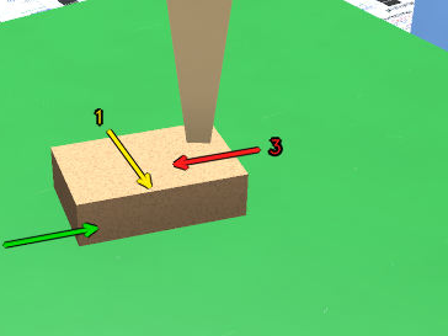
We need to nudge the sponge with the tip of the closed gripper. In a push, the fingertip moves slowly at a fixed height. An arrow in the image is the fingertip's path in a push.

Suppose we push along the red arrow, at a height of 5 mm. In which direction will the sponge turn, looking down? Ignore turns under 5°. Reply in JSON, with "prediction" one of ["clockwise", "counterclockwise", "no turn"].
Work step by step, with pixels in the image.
The push goes from [258, 149] to [175, 164].
In the image, it goes mostly left.
The center of mass is at [147, 180]. Projected to the push's height, it's at [147, 193].
The push's line passes above the center of mass.
Pushing left, above the center of mass, turns it counterclockwise.
Answer: {"prediction": "counterclockwise"}
